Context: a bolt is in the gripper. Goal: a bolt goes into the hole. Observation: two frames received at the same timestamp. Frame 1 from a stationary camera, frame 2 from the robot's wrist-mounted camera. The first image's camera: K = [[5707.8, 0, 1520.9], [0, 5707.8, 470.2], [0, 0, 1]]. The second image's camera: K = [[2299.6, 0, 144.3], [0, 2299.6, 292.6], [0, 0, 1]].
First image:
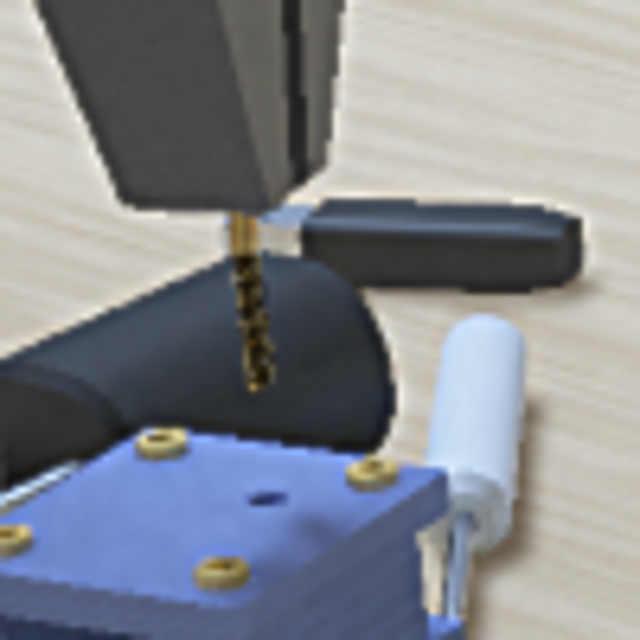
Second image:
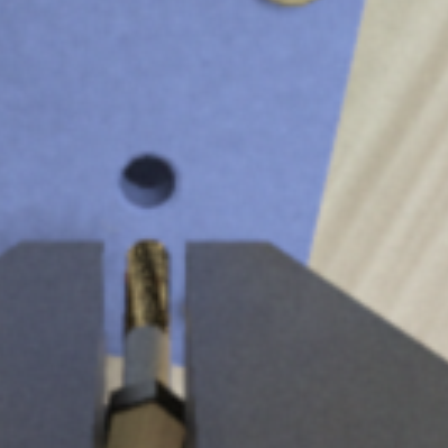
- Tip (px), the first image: x=260, y=381
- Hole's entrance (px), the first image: x=268, y=497
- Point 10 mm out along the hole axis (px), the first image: x=257, y=406
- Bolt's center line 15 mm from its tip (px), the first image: x=245, y=243
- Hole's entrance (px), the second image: x=147, y=184
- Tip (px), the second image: x=148, y=257
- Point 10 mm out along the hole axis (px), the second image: x=147, y=234
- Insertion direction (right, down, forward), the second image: [0.00, -0.38, 0.92]
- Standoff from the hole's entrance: 13 mm
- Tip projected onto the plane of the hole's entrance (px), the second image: x=147, y=192
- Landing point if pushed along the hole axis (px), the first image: x=274, y=497
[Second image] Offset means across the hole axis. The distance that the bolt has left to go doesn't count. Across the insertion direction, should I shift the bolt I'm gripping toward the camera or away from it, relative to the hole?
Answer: I should shift it toward the camera.
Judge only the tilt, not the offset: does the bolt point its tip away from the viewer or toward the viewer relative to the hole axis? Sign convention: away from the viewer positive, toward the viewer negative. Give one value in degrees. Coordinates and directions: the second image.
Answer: -1
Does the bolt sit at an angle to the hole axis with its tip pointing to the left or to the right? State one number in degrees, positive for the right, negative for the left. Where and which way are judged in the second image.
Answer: 0
